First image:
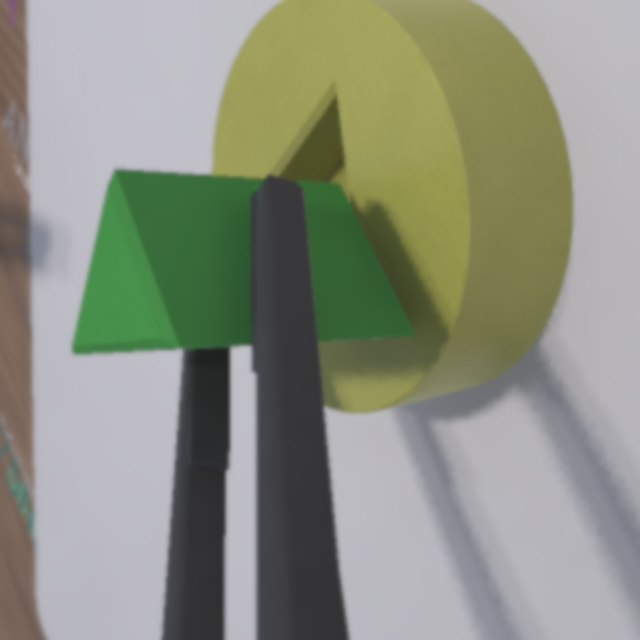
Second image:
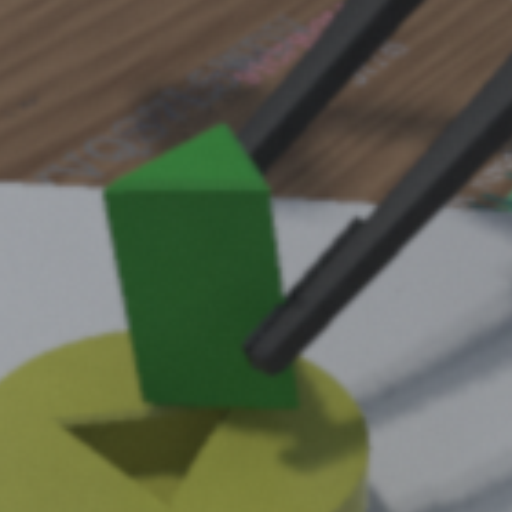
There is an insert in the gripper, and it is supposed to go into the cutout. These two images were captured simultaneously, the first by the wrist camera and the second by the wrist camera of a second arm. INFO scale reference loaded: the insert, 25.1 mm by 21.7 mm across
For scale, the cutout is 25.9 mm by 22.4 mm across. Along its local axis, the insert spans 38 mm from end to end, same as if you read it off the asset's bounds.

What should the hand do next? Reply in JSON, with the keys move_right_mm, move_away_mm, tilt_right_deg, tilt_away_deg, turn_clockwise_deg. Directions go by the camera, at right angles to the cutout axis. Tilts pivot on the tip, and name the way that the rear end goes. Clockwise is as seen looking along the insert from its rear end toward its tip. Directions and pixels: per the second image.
{"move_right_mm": -12.6, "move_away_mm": -11.3, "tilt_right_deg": 8, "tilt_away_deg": -3, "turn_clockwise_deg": 34}
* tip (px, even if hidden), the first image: [353, 287]
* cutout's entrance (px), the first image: [313, 188]
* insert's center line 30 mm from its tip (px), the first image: [167, 289]
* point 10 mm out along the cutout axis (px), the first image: [255, 195]
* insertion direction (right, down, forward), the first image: [0.84, -0.11, 0.53]
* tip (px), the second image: [233, 386]
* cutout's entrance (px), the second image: [151, 440]
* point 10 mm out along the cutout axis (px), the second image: [150, 384]
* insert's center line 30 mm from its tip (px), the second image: [205, 210]
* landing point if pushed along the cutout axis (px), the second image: [233, 396]
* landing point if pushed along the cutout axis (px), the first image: [363, 285]
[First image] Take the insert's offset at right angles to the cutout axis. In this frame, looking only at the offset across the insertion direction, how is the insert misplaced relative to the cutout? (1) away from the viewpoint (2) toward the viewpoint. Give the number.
2
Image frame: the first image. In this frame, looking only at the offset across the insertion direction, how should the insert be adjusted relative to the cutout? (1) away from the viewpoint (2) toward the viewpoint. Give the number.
1
